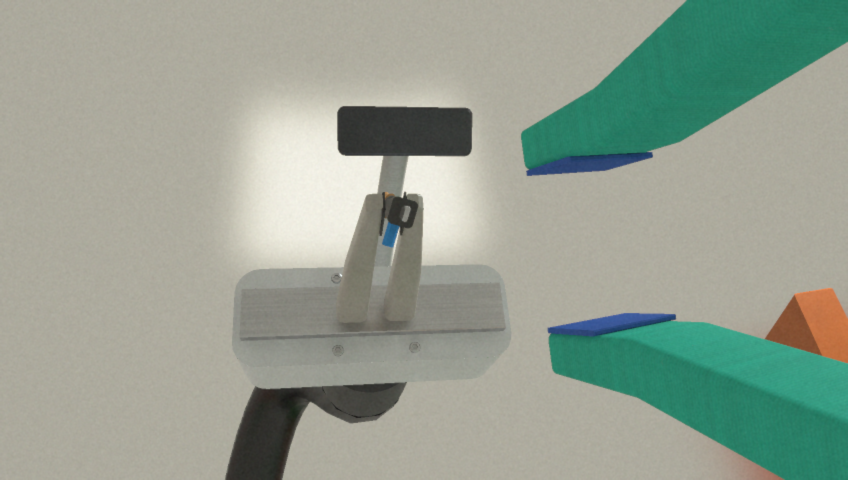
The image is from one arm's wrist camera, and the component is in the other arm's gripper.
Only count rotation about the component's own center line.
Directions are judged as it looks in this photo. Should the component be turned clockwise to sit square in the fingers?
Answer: no

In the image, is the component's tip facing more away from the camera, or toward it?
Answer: toward

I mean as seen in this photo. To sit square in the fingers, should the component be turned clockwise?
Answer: no
